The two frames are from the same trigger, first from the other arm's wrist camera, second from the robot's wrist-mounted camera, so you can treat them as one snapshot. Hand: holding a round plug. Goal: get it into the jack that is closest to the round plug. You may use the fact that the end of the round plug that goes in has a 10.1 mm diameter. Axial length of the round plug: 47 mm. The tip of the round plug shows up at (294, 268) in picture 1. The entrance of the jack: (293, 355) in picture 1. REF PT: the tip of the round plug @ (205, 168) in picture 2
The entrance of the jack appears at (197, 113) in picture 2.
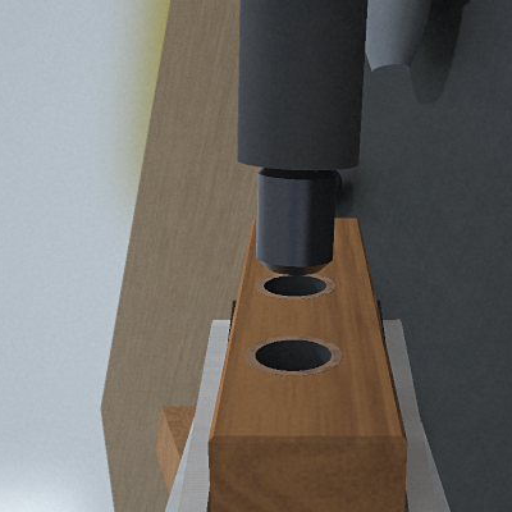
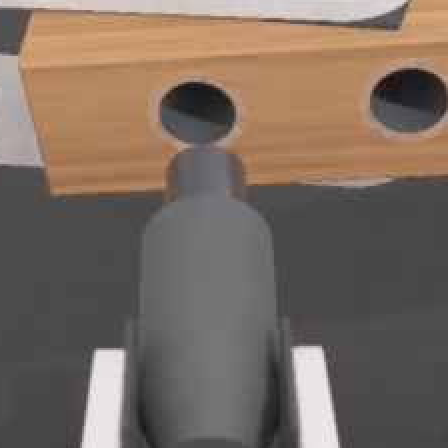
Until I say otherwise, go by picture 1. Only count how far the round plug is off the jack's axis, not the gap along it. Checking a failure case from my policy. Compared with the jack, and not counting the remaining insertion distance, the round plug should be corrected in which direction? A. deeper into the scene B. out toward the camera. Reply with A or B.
B
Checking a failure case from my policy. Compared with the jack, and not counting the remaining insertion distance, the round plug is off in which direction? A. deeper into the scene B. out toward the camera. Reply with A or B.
A
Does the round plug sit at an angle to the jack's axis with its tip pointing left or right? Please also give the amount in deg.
2 deg left
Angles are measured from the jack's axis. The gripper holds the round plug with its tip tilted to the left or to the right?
The tip is tilted to the left.
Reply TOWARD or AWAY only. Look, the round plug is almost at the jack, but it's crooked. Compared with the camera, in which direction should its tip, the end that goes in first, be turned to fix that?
AWAY
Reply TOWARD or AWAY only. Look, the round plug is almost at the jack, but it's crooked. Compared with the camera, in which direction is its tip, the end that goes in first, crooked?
TOWARD
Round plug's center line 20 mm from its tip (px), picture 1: (299, 113)
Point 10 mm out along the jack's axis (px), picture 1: (292, 285)
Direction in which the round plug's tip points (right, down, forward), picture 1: [-0.04, 0.96, 0.28]
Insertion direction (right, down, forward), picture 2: [0.07, -0.69, 0.72]
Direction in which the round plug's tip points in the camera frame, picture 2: [-0.01, -0.72, 0.70]
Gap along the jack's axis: 11.6 mm
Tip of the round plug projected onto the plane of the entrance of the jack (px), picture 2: (212, 113)
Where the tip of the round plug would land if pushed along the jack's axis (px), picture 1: (294, 349)
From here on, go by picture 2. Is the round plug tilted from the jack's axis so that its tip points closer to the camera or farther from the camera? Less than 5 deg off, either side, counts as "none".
none
